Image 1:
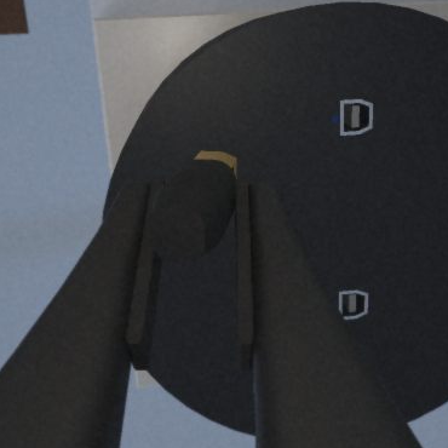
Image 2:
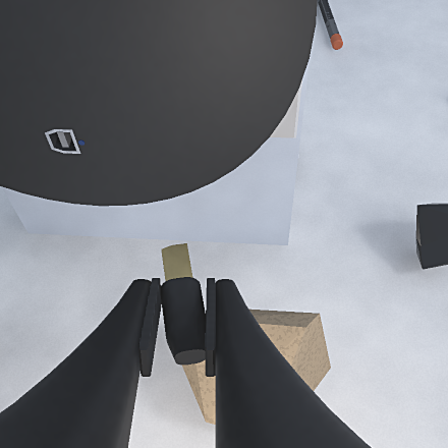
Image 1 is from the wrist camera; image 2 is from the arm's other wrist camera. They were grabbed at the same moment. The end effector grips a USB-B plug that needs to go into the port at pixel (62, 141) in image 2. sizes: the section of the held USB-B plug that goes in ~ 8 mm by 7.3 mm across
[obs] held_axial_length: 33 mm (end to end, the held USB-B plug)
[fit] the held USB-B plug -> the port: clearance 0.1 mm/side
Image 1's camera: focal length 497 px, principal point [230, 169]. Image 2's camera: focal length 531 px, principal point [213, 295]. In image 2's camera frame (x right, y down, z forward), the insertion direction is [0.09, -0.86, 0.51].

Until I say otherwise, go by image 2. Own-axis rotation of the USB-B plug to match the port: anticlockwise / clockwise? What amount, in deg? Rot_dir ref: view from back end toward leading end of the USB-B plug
3° anticlockwise
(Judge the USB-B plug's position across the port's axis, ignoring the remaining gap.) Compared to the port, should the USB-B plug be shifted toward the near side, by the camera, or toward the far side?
Toward the far side, 16.7 mm.
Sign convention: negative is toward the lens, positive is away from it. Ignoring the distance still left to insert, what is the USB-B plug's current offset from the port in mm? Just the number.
-16.7
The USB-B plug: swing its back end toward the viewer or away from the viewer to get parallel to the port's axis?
away
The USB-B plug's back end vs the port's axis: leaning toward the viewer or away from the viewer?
toward
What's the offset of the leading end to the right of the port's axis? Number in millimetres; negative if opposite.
+40.3
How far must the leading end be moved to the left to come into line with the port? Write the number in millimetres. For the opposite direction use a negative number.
+40.3
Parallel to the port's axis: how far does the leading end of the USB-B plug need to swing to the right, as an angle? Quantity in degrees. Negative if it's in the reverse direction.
+14
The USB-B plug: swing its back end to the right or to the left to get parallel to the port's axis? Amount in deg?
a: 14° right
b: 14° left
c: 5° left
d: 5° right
b
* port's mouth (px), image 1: [356, 117]
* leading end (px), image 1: [219, 170]
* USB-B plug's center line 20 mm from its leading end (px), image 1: [197, 204]
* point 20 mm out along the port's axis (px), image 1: [383, 129]
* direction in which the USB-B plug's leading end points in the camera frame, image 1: [0.16, -0.28, 0.95]
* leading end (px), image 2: [174, 252]
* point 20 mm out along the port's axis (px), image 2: [47, 187]
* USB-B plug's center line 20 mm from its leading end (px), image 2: [184, 314]
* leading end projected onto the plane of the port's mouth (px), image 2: [192, 143]
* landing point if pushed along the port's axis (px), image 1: [208, 130]
